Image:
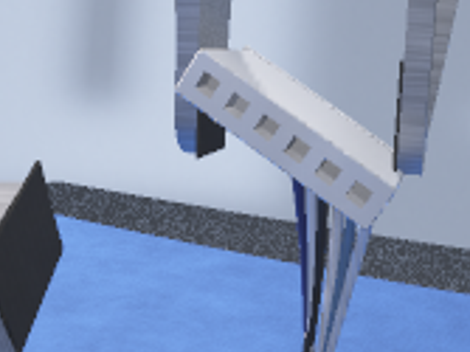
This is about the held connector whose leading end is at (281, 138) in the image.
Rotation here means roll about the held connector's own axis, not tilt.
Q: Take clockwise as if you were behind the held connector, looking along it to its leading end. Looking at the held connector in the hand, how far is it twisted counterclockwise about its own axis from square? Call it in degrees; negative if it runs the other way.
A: +31
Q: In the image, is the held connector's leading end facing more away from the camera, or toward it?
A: Toward
